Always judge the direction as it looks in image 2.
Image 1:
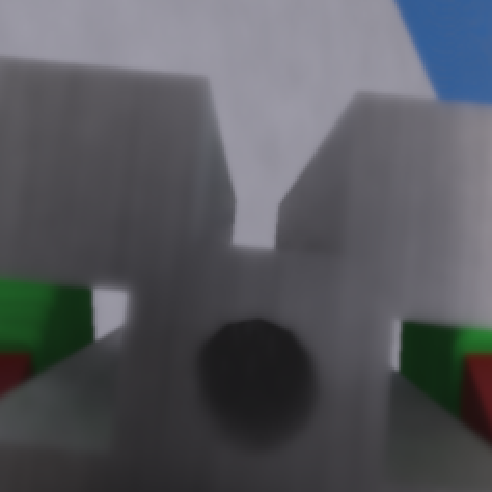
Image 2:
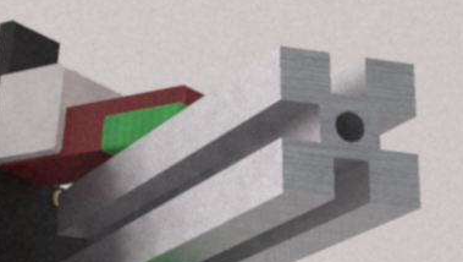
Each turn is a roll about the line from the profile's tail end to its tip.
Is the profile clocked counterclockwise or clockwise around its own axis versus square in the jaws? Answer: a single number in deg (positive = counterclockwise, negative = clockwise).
+6
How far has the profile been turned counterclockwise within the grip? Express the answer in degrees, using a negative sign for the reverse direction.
+6
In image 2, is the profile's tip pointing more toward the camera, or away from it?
toward
